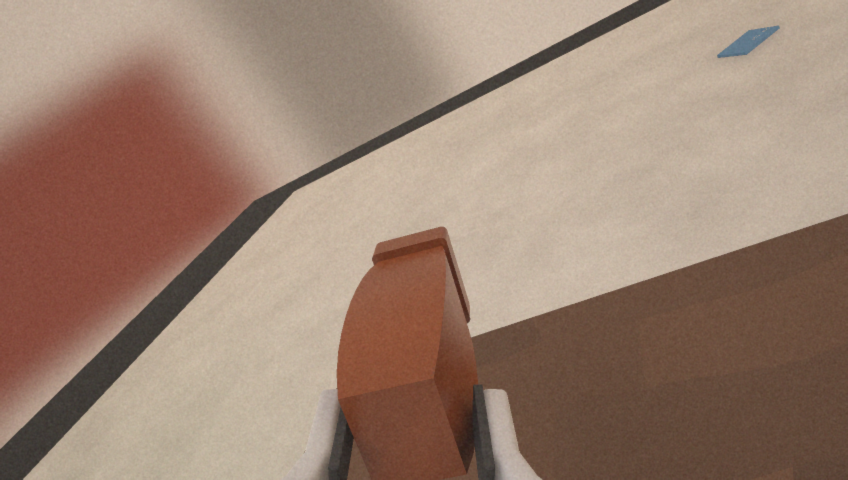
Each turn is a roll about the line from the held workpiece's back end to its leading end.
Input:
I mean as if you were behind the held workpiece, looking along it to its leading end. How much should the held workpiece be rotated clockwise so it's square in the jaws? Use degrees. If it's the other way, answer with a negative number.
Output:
16.7

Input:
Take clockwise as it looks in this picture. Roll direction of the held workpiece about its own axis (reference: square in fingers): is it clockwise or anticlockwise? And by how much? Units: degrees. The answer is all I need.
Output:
Anticlockwise, 16.7 degrees

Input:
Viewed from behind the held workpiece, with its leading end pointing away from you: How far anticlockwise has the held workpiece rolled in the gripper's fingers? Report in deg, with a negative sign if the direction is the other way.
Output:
16.7

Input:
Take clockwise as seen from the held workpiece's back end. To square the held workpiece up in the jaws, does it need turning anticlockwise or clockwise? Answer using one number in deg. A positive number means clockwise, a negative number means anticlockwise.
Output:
16.7
